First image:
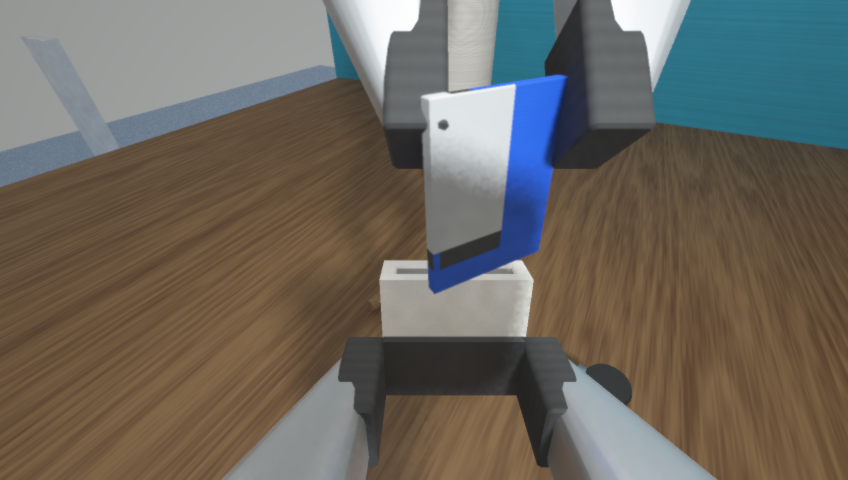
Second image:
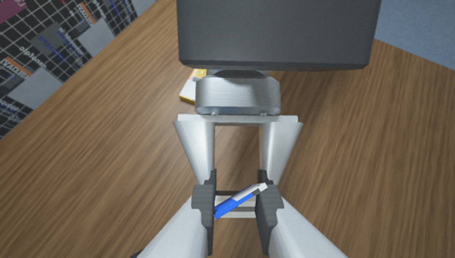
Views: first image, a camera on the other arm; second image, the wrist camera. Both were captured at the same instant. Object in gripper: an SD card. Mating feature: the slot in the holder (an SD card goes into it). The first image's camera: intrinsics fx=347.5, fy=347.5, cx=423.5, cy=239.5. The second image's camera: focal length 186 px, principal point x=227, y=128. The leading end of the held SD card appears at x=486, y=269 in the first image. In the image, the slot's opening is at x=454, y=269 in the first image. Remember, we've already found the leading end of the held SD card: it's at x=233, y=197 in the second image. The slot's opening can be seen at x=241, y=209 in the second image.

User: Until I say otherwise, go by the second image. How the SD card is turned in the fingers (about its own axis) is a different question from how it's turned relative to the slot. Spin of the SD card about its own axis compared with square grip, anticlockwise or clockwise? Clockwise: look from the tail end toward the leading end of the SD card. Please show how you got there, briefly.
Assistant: Across its leading end, its midline runs from x=214, y=209 to x=251, y=186
Square in the fingers, that would run from x=211, y=197 to x=254, y=197
So it's rolled about 29° anticlockwise
Answer: anticlockwise

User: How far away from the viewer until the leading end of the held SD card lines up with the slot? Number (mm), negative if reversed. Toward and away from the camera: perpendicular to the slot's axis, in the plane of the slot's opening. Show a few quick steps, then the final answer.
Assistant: The second image: leading end at x=233, y=197, slot at x=241, y=209
The first image: leading end at x=486, y=269, slot at x=454, y=269
Let g be the gap along the axis, d the offset away from the second image's camera, and s the offset to the right in the second image
s ≈ -2.5 mm
In the second image it looks -7.3 mm out along the axis: 0.29 g + 0.95 d + 0.04 s = -7.3
In the first image it looks 0.4 mm out along the axis: 0.89 g + 0.42 d - 0.19 s = 0.4
Solving: g = 4.1 mm, d = -8.8 mm
Answer: 8.8

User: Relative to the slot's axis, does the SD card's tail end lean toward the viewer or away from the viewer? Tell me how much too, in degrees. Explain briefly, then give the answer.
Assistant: Leading end at x=233, y=197
30 mm back along its center line: x=240, y=200
If it were straight, that would be at x=238, y=215
The difference has a component of 12.8 px toward the viewer
At about 2.59 px/mm, that's 12.8 / 2.59 = 4.9 mm
Its tail end leans asin(4.9 / 30) = 9° that way, so its leading end points away from the viewer
Answer: toward, 9 degrees

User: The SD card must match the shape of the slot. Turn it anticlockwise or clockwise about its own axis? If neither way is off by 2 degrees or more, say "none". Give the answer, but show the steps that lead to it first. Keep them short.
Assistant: Across its leading end, its midline runs from x=214, y=209 to x=251, y=186
Matched to the slot, that would run from x=211, y=197 to x=254, y=197
So it's rolled about 29° anticlockwise
Answer: clockwise
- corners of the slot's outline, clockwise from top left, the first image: x=397, y=266, x=511, y=266, x=514, y=272, x=396, y=272
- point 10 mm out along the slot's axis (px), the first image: x=456, y=225
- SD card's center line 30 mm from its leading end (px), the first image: x=499, y=100
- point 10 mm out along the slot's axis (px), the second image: x=243, y=215
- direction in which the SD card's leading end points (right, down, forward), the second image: [-0.07, 0.31, 0.95]
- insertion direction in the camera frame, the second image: [-0.04, 0.13, 0.99]
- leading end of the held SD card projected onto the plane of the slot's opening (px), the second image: x=232, y=195
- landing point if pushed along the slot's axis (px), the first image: x=485, y=287

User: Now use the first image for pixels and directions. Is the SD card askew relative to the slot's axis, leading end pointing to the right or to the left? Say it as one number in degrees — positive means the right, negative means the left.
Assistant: 1
